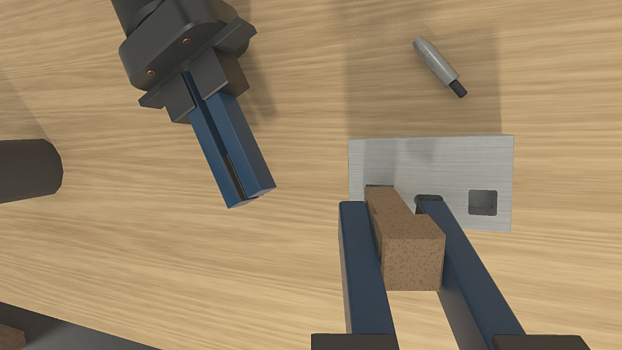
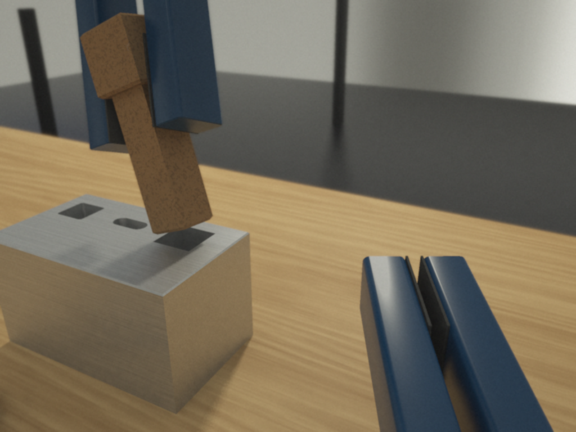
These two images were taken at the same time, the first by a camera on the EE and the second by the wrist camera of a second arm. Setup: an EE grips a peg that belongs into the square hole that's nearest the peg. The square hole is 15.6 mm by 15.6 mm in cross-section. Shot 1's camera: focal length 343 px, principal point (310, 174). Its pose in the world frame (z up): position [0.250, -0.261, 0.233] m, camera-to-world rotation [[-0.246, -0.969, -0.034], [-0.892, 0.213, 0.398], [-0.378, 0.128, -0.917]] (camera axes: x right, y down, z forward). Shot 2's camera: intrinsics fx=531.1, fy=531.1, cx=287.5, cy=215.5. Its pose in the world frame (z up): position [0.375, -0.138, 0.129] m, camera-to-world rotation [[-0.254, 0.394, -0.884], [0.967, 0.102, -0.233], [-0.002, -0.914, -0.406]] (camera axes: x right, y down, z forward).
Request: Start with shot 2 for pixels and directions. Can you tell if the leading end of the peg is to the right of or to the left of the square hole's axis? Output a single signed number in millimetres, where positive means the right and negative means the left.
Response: 0.1
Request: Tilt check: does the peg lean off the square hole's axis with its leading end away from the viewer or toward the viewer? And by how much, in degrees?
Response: Toward, 19.2°
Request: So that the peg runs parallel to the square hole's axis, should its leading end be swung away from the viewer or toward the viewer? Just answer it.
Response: Away
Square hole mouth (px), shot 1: (379, 198)
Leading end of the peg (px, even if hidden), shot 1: (378, 199)
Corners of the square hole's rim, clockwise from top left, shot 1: (365, 184), (393, 185), (394, 213), (366, 211)
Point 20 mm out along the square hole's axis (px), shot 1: (372, 206)
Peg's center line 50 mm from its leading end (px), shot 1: (399, 239)
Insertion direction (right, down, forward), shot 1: [0.38, -0.13, 0.92]
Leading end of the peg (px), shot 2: (183, 227)
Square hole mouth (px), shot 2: (184, 237)
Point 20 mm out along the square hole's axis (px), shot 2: (179, 184)
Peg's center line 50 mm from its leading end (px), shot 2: (142, 86)
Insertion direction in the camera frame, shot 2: [0.00, 0.91, 0.41]
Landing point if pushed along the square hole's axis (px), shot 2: (184, 237)
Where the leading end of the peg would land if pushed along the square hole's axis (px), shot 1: (379, 198)
